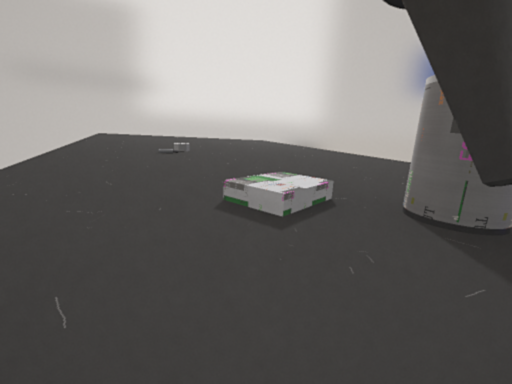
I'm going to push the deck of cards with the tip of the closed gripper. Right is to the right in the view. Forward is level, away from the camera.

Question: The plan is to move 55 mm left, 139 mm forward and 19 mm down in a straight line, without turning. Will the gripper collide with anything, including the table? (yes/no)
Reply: no
